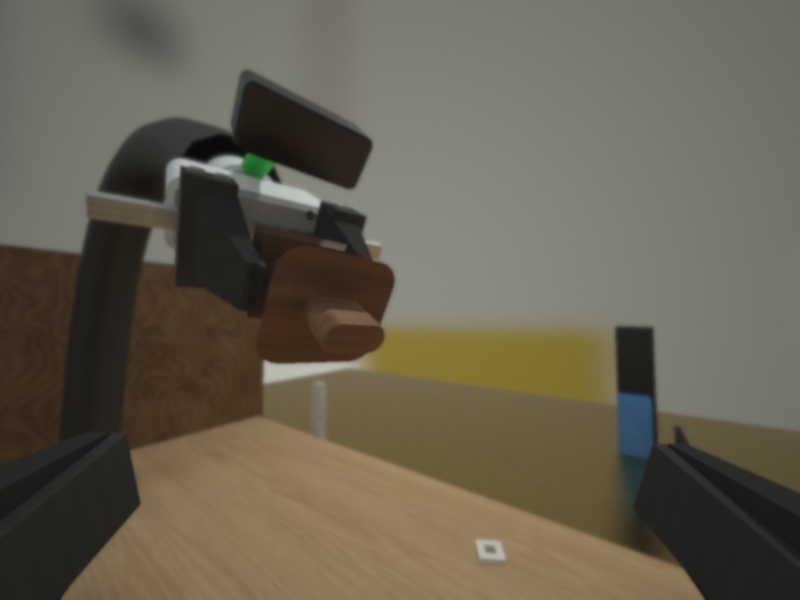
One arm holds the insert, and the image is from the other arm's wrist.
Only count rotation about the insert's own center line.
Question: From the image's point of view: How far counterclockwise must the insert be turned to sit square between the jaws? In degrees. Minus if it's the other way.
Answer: +4
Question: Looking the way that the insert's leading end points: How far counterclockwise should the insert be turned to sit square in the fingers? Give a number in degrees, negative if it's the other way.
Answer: -4
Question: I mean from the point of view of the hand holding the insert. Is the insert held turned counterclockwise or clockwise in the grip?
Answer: Counterclockwise
